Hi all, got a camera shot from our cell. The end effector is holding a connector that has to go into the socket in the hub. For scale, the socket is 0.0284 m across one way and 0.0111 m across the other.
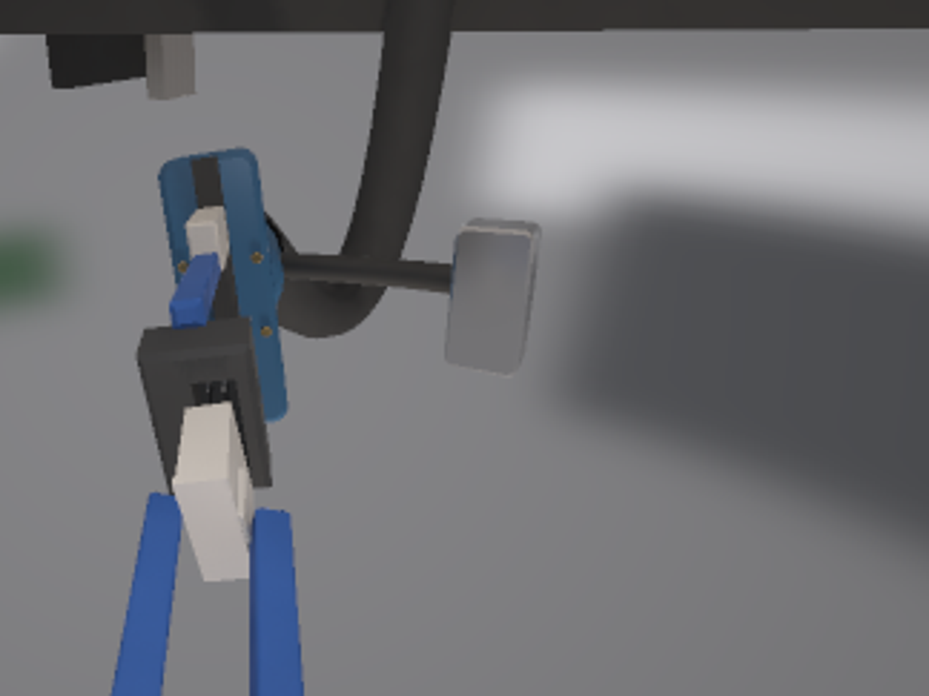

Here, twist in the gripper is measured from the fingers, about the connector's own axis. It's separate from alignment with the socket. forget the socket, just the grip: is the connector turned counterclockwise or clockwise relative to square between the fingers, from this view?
counterclockwise
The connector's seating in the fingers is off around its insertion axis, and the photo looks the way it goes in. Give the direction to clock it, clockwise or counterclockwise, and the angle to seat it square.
clockwise, 20°
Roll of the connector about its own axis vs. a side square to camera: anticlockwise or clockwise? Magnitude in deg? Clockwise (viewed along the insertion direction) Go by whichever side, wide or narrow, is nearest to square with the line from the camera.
15 deg anticlockwise
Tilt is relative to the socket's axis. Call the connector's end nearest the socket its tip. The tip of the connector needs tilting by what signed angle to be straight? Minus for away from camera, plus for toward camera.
-3°
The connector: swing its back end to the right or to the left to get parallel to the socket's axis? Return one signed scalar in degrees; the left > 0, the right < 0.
0
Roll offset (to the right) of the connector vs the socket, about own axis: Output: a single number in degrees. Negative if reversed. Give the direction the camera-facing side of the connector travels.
-3
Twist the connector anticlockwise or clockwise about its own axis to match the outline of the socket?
Clockwise
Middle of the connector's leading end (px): (220, 449)
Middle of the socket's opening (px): (221, 428)
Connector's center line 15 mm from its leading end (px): (217, 496)
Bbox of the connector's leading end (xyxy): [185, 401, 253, 493]
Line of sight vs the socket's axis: 37 deg
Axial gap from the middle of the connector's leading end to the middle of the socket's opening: 9 mm
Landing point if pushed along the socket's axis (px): (221, 428)
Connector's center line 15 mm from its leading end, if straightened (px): (218, 493)
